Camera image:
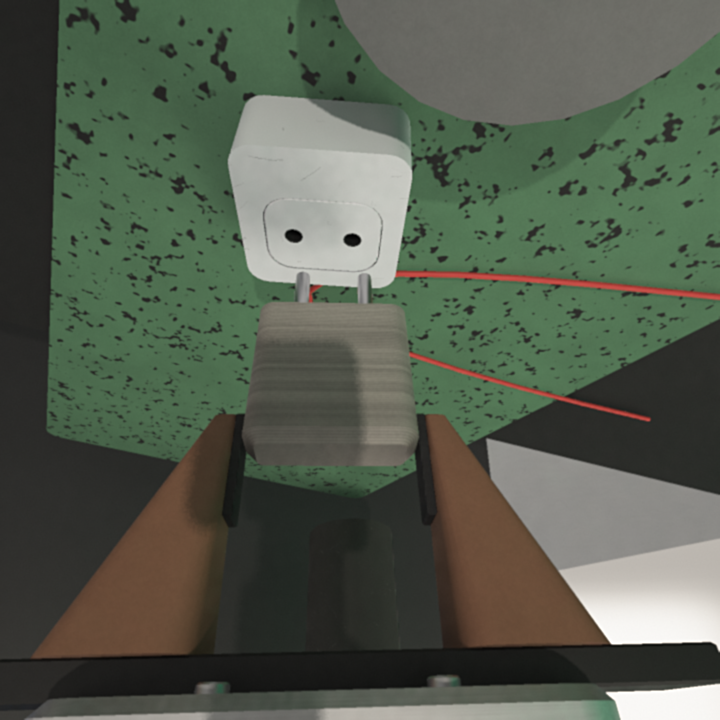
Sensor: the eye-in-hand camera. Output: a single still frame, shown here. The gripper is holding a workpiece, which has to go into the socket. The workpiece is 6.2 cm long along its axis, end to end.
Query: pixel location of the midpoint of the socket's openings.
(323, 238)
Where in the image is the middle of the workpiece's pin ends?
(333, 276)
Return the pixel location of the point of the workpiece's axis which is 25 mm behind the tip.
(332, 336)
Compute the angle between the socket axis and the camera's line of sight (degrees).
43
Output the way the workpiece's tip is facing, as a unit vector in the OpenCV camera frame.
[-0.02, -0.77, 0.63]
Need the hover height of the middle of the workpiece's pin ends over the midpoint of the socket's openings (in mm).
14.3
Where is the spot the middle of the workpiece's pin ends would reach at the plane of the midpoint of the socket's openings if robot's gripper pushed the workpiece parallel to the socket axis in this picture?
(336, 244)
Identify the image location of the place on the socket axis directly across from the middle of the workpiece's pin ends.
(319, 270)
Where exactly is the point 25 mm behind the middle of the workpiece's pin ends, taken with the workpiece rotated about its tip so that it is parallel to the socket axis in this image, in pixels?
(327, 342)
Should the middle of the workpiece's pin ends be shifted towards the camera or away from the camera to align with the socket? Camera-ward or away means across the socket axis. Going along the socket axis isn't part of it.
Towards
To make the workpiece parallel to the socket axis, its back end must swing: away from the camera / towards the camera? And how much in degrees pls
6 degrees away
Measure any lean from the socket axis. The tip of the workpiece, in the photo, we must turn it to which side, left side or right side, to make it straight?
right
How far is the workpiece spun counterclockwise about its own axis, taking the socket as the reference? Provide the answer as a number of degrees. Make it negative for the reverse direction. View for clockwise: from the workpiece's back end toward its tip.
1
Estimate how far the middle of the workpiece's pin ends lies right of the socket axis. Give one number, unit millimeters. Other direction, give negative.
4.6
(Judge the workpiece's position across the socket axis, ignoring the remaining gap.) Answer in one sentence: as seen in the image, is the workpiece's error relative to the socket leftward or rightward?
Its error is rightward.
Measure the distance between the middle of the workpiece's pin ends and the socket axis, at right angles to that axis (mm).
5.0
